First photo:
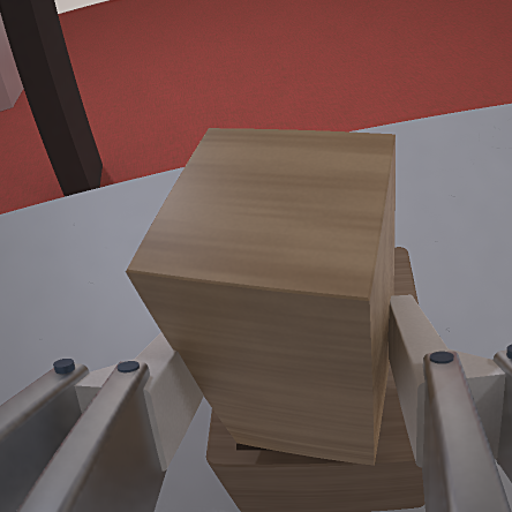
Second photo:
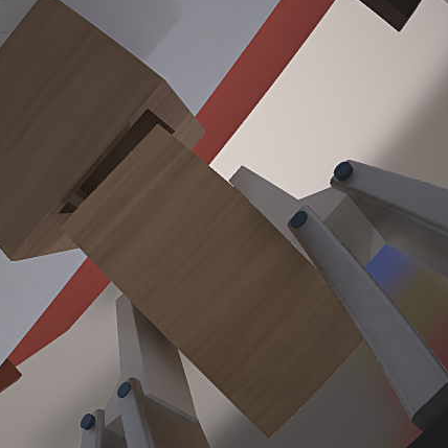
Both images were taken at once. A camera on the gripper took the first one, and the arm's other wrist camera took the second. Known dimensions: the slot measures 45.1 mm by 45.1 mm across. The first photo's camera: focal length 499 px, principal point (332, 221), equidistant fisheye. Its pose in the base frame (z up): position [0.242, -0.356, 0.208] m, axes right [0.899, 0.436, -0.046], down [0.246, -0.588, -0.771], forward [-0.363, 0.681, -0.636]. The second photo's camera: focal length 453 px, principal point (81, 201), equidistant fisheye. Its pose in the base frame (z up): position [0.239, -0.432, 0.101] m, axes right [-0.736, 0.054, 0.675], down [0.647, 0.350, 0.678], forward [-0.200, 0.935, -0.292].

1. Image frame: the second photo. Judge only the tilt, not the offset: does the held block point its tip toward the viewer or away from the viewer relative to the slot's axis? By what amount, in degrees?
Away, 6°
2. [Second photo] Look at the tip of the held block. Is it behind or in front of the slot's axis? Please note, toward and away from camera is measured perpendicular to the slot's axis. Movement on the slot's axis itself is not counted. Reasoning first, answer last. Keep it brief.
The second photo: tip at (124, 193), slot at (122, 167)
The first photo: tip at (317, 394), slot at (304, 392)
Let g be the gap along the axis, d the offset away from the second photo's camera, and s the offset downward in the second photo
s ≈ 6.1 mm
In the second photo it looks 6.5 mm out along the axis: 0.96 g + 0.28 d - 0.01 s = 6.5
In the first photo it looks -1.5 mm out along the axis: 0.52 g + 0.81 d - 0.27 s = -1.5
Solving: g = 8.3 mm, d = -5.2 mm
Answer: In front
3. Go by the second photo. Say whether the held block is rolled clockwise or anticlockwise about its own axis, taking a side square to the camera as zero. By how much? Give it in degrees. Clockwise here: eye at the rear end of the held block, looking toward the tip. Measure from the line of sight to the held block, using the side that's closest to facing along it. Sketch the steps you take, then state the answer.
Across its tip, its midline runs from (81, 238) to (167, 147)
Square to the camera, that would run from (82, 238) to (166, 147)
So it's rolled about 2° clockwise
Answer: Clockwise, 2°
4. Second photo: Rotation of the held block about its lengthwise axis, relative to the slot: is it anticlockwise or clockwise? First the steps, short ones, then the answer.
Across its tip, its midline runs from (81, 238) to (167, 147)
Matched to the slot, that would run from (86, 239) to (164, 144)
So it's rolled about 12° clockwise
Answer: Clockwise
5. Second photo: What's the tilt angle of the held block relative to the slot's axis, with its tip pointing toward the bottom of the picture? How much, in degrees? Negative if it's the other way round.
1
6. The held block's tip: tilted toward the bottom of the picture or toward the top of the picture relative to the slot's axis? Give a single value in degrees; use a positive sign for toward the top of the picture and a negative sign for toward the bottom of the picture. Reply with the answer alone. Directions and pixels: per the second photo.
-1
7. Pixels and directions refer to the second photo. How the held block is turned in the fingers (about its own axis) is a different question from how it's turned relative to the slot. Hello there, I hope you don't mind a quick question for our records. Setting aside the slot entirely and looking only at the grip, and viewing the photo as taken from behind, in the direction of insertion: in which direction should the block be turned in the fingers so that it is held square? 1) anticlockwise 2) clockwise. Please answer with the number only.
1
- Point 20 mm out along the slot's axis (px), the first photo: (298, 360)
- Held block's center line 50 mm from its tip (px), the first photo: (296, 309)
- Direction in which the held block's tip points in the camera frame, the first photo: [0.08, 0.70, 0.71]
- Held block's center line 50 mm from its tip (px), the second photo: (230, 292)
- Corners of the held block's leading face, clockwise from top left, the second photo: (157, 123), (174, 167), (98, 247), (58, 226)
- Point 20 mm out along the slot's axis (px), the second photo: (162, 205)
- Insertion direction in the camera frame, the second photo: [-0.67, -0.68, 0.29]
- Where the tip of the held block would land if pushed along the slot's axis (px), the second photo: (108, 177)
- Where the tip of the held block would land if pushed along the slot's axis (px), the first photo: (319, 406)
